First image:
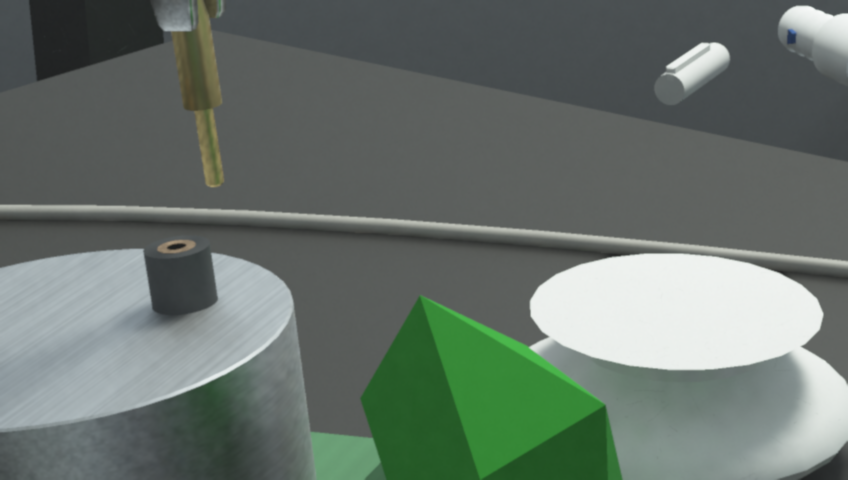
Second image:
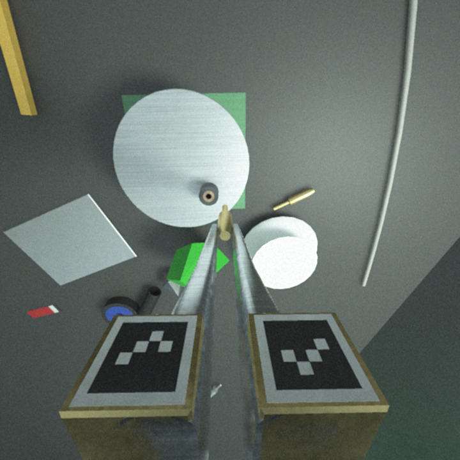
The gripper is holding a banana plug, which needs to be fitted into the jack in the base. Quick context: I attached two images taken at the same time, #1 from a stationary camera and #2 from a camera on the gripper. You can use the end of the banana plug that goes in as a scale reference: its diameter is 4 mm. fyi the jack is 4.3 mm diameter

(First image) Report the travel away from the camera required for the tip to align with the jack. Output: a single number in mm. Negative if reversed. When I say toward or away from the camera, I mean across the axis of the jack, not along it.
-7
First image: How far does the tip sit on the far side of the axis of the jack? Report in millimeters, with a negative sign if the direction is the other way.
7
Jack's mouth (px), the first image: (176, 246)
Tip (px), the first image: (215, 184)
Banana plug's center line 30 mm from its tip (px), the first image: (194, 50)
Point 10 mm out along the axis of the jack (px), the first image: (169, 202)
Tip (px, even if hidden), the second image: (225, 206)
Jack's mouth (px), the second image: (208, 196)
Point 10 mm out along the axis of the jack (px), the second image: (208, 200)
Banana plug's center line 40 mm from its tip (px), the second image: (225, 232)
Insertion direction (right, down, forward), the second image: [-0.04, -0.41, 0.91]
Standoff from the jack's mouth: 10 mm
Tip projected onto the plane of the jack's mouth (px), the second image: (224, 202)
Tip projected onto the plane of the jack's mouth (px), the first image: (221, 229)
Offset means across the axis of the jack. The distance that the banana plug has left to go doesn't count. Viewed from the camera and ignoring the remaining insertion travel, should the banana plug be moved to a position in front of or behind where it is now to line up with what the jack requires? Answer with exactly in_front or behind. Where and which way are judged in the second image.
in_front
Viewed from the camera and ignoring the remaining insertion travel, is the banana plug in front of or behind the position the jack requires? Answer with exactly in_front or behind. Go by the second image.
behind
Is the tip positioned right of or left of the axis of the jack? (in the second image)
Right
